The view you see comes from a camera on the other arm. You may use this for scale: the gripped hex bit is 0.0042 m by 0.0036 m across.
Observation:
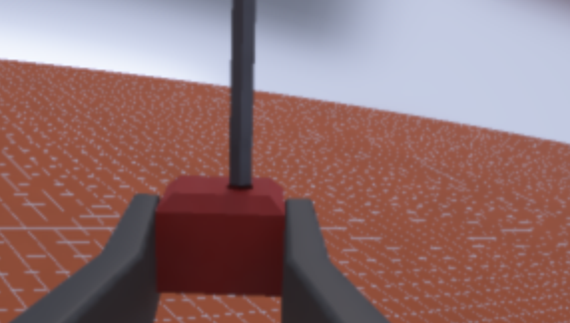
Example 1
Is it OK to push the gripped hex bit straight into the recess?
Yes. It's lined up and straight, so push it straight in.
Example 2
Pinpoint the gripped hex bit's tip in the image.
(240, 183)
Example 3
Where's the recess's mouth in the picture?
(239, 186)
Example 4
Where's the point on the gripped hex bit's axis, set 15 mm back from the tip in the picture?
(242, 90)
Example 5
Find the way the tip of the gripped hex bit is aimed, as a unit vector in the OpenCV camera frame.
[-0.03, 0.94, 0.34]
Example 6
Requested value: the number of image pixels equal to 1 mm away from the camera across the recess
1.7
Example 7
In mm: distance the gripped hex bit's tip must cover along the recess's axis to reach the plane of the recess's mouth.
1 mm
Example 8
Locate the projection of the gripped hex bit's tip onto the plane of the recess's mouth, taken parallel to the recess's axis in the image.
(240, 186)
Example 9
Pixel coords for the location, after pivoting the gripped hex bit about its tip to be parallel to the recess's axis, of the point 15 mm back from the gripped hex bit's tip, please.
(242, 90)
